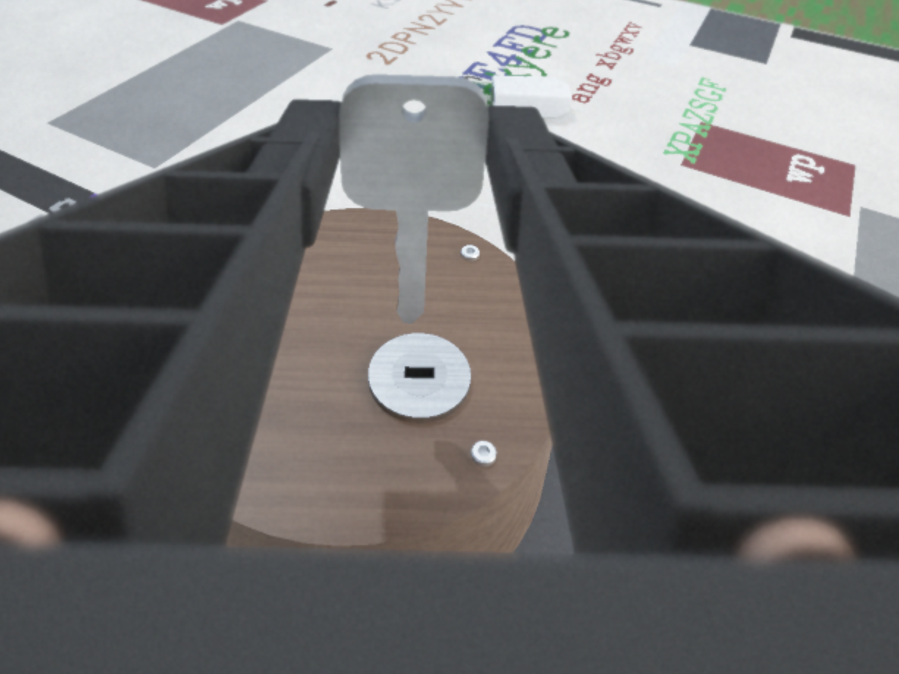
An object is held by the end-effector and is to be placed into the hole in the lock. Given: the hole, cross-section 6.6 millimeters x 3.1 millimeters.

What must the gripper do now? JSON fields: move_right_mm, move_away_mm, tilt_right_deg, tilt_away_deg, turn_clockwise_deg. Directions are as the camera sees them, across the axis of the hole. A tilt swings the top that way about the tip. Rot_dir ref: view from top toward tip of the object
{"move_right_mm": 2.8, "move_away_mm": 4.6, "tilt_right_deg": 0, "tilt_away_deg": -5, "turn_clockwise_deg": 0}
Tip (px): (408, 318)
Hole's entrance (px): (419, 372)
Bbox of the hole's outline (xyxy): [404, 366, 434, 379]
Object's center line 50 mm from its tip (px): (414, 87)
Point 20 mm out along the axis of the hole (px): (422, 308)
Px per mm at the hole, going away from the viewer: 3.8
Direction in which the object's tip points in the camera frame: [-0.03, 0.87, 0.49]
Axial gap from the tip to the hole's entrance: 22 mm
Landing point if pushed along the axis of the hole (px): (405, 390)
